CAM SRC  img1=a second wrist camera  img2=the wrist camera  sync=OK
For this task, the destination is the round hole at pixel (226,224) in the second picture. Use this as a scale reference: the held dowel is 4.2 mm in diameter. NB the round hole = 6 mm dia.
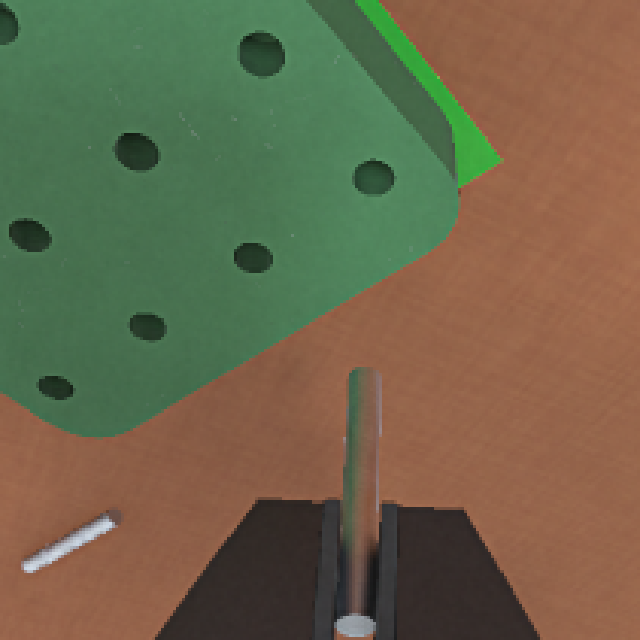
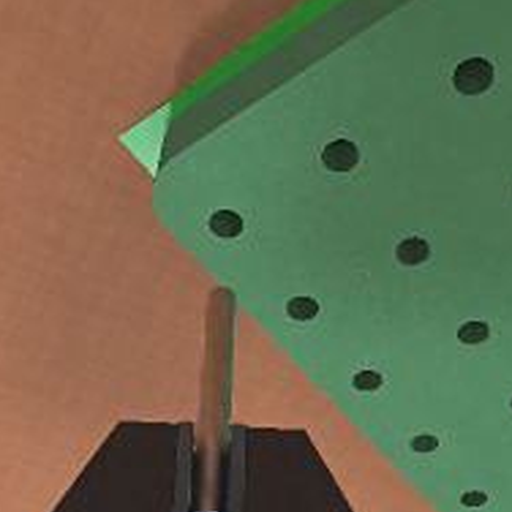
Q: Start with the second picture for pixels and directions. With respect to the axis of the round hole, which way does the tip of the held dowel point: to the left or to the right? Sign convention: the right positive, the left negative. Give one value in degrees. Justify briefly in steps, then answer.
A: Tip at (221, 297)
30 mm back along its center line: (210, 470)
If it were straight, that would be at (204, 464)
The difference has a component of 6.1 px to the right
At about 8.51 px/mm, that's 6.1 / 8.51 = 0.7 mm
Its back end leans asin(0.7 / 30) = 1° that way, so its tip points to the left
Answer: -1
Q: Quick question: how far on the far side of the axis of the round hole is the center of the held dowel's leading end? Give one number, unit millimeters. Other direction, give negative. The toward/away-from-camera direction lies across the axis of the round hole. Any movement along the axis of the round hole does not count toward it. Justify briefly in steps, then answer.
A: The second picture: tip at (221, 297), round hole at (226, 224)
The first picture: tip at (364, 378), round hole at (373, 178)
Let g be the gap along the axis, d the offset away from the second picture's camera, and s the offset to the right in the second picture
s ≈ 0.5 mm
In the second picture it looks 10.2 mm out along the axis: 0.59 g + 0.81 d = 10.2
In the first picture it looks 24.7 mm out along the axis: 0.57 g - 0.82 d - 0.07 s = 24.7
Solving: g = 30.0 mm, d = -9.3 mm
Answer: -9.3
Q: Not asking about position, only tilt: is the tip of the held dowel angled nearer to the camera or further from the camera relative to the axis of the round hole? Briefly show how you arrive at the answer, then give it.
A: If it were straight, the held dowel would be seen about 41° from end-on
It's seen about 43° from end-on
Its back end leans 43 - 41 = 2° further from the camera, so its tip points nearer to the camera
Answer: nearer
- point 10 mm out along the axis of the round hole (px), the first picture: (374, 222)
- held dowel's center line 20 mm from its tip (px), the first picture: (360, 498)
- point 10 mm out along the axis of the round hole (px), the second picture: (222, 260)
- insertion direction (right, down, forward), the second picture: [0.05, -0.71, 0.70]
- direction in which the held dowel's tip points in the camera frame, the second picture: [0.03, -0.74, 0.67]
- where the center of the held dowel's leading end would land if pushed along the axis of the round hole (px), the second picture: (234, 178)
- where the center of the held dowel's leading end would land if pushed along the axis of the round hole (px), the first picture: (365, 231)
